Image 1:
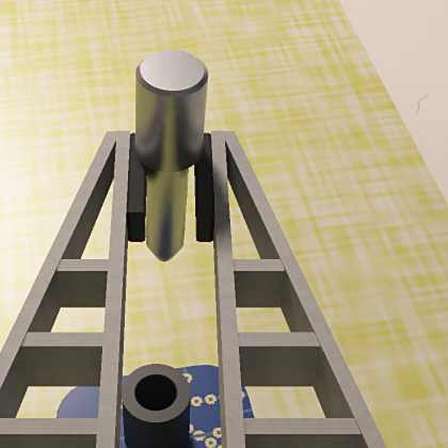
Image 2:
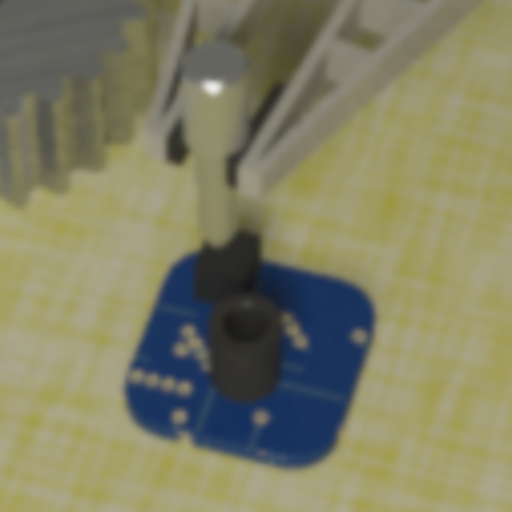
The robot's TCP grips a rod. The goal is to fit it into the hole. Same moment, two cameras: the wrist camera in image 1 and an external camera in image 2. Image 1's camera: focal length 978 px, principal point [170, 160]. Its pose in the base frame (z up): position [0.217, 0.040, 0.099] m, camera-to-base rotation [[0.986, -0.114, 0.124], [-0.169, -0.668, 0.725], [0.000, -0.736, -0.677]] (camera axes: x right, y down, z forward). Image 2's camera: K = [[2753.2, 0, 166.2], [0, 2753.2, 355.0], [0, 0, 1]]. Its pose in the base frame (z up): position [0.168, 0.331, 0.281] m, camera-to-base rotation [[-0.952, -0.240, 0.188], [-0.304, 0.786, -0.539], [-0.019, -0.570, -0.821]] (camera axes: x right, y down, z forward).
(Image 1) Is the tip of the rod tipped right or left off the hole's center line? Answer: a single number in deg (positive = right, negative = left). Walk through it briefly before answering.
Tip at [164, 255]
30 mm back along its center line: [171, 88]
If it were straight, that would be at [163, 81]
The difference has a component of 8.2 px right
At about 8.69 px/mm, that's 8.2 / 8.69 = 0.9 mm
Its top leans asin(0.9 / 30) = 2° that way, so its tip points left
So: -2

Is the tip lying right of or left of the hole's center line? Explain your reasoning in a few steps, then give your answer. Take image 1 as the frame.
Tip at [164, 255], hole at [156, 392]
Gap along the axis ≈ 24.4 mm
Pushed straight in, it lands at [164, 362]
Its miss has a component of 9.3 px right
Scale that way ≈ 6.62 px/mm
Offset = 9.3 / 6.62 = 1.4 mm
So: right

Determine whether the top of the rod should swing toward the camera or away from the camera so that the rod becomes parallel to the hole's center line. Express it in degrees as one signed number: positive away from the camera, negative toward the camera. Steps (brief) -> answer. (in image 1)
If it were straight, the rod would be seen about 42° from end-on
It's seen about 39° from end-on
Its top leans 42 - 39 = 3° toward the camera, so its tip points away from the camera
So: 3

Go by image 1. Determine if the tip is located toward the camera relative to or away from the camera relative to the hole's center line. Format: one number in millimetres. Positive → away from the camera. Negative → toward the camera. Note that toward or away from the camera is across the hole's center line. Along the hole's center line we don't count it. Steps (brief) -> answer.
Image 1: tip at [164, 255], hole at [156, 392]
Image 2: tip at [218, 240], hole at [245, 323]
Let g be the gap along the axis, d the offset away from image 1's camera, and s the offset to the right in image 1
s ≈ 1.4 mm
In image 1 it looks 18.1 mm out along the axis: 0.56 g + 0.83 d - 0.01 s = 18.1
In image 2 it looks 10.6 mm out along the axis: 0.58 g - 0.74 d + 0.35 s = 10.6
Solving: g = 24.3 mm, d = 5.4 mm
So: 5.4

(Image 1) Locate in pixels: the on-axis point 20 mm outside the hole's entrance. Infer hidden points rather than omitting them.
[154, 307]

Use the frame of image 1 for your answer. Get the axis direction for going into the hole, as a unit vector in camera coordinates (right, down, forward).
[0.00, 0.74, 0.68]

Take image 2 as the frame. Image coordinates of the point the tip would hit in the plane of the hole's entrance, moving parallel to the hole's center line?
[218, 349]

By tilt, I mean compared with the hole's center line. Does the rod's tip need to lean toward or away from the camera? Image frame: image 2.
It needs to lean away from the camera.

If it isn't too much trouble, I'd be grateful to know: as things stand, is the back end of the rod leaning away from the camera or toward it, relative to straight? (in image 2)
Away
